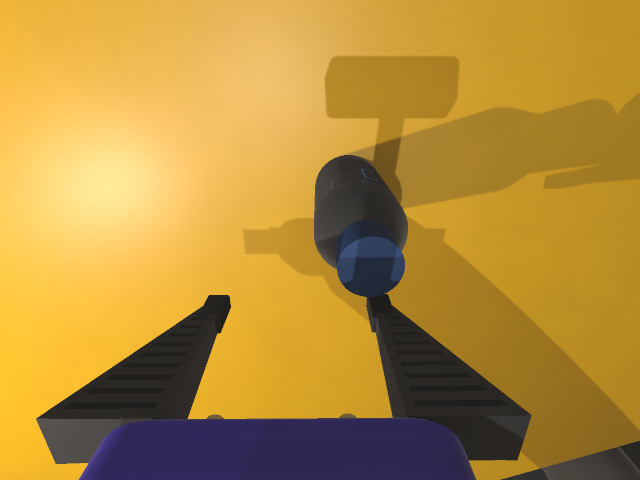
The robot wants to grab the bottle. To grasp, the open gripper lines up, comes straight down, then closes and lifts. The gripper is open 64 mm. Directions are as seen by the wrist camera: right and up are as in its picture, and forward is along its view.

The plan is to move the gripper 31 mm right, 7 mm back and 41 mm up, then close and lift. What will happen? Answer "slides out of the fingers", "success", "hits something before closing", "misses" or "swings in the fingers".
slides out of the fingers
